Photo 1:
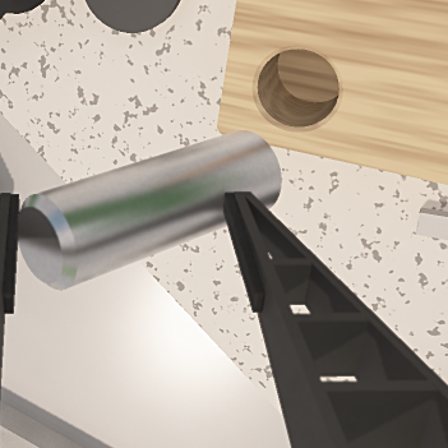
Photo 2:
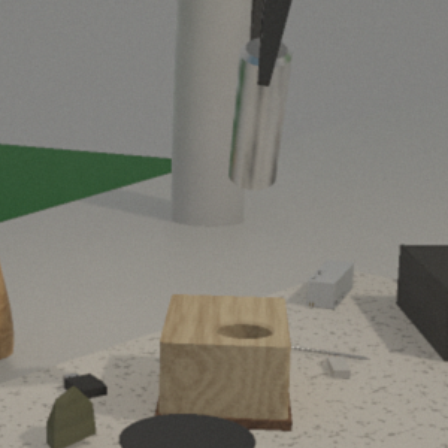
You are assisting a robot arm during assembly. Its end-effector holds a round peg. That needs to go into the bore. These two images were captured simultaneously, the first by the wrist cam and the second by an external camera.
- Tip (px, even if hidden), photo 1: x=254, y=169
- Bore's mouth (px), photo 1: x=296, y=89
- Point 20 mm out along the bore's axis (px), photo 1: x=281, y=108
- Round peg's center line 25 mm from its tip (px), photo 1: x=175, y=197
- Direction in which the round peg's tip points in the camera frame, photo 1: [0.81, -0.26, 0.52]
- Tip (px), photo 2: x=252, y=178
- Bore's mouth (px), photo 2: x=244, y=329
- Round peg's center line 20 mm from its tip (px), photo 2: x=256, y=139
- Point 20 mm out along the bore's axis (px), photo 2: x=245, y=283
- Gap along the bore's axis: 64 mm
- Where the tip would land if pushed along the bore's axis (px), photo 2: x=247, y=327
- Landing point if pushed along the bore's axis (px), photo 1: x=308, y=96

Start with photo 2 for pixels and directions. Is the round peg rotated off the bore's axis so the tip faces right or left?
Left

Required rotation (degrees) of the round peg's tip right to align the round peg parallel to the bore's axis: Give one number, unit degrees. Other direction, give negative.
4

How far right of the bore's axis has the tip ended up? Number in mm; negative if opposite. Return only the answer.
1

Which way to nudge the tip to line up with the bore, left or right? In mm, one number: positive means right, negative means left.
-1

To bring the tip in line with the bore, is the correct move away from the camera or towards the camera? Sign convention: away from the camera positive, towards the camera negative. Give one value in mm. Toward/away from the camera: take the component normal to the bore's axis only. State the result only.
-4

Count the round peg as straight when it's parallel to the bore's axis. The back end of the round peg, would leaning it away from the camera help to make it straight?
Yes

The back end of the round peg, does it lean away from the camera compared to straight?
No
